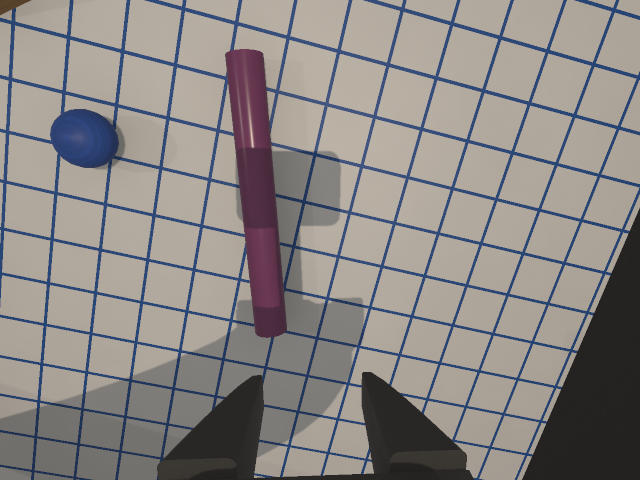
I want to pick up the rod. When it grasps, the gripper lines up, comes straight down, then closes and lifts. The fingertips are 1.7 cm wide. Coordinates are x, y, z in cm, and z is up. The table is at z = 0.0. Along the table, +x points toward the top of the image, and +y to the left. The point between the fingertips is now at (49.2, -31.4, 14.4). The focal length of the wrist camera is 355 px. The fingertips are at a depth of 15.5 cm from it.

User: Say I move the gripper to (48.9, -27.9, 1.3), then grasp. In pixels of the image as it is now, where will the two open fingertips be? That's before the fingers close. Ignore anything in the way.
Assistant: (239, 291) and (293, 289)

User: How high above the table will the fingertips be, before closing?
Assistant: 1.3 cm

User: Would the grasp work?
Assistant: Yes

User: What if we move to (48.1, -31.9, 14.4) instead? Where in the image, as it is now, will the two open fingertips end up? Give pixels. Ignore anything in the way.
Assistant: (274, 414) and (371, 411)

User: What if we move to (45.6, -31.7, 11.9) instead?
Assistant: (277, 421) and (358, 418)

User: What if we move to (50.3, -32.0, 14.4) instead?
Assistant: (275, 370) and (375, 367)

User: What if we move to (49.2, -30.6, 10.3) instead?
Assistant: (256, 345) and (335, 343)
